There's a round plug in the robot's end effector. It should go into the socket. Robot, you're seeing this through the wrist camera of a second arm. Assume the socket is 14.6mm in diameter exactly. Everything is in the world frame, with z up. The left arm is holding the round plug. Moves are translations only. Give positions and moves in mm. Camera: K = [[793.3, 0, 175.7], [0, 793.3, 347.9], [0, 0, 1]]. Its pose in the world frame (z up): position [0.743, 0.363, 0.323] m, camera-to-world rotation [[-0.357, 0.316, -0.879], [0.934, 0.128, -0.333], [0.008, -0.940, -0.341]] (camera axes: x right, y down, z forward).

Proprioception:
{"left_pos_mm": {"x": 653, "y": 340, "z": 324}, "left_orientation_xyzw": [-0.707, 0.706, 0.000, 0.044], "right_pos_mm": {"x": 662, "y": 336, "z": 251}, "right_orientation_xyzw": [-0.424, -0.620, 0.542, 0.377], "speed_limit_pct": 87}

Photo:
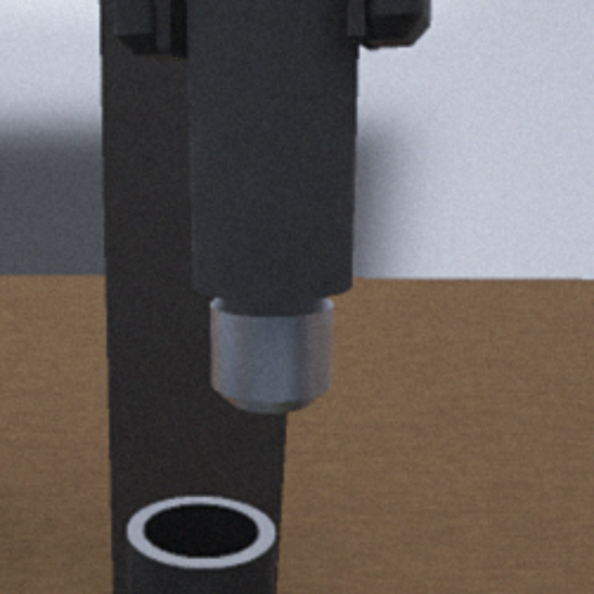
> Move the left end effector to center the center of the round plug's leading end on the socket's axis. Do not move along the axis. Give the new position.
{"x": 657, "y": 333, "z": 324}

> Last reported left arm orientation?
[-0.707, 0.706, 0.000, 0.044]
